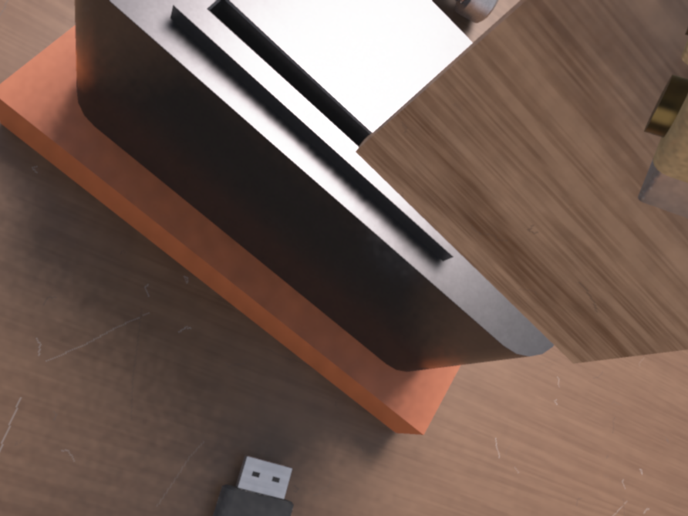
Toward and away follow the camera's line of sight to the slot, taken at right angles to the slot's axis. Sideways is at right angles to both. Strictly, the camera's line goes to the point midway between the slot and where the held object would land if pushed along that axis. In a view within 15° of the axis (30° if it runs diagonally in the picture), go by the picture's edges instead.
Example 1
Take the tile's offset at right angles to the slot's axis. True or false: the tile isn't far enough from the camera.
False

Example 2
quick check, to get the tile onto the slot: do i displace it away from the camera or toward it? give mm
toward the camera, 1.7 mm

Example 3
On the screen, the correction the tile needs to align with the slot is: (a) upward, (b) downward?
(a) upward

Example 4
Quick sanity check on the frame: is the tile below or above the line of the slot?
Below

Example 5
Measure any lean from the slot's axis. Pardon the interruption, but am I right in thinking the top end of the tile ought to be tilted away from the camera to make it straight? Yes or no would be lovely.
No
